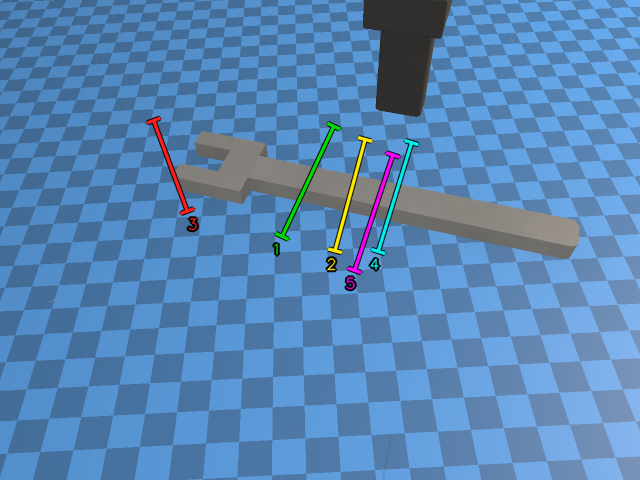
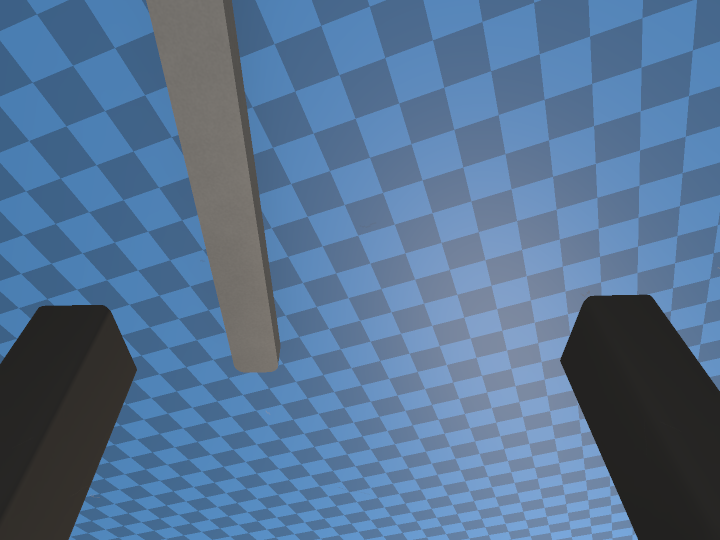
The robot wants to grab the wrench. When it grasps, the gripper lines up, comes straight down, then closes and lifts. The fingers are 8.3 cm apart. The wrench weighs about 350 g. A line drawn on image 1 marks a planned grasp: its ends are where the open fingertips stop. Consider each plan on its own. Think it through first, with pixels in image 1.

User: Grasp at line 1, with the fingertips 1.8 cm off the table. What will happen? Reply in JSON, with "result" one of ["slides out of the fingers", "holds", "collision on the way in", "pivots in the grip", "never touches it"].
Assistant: Open fingertips: [282, 236] and [333, 126]
Way in: clear.
Between the pads: nothing. They close 0.8 cm short of it.
Answer: {"result": "never touches it"}

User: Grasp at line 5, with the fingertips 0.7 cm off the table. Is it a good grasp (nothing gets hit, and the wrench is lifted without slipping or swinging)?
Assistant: Open fingertips: [354, 270] and [392, 154]
Way in: clear.
The fingers overlap it by 0.4 cm from their tips.
Width at the pads: 1.7 cm
Once gripped, the pads press on it head-on.
Weight: about 350 g
Center of mass: [349, 193], 1.6 cm horizontally from the middle of where it's gripped
The pads can hold that.
Answer: Yes.

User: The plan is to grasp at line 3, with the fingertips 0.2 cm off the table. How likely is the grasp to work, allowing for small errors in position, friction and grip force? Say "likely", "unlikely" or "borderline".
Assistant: Open fingertips: [153, 120] and [187, 211]
Way in: clear.
The fingers overlap it by 0.8 cm from their tips.
They only catch its edge, so the first finger pushes it aside.
Answer: unlikely
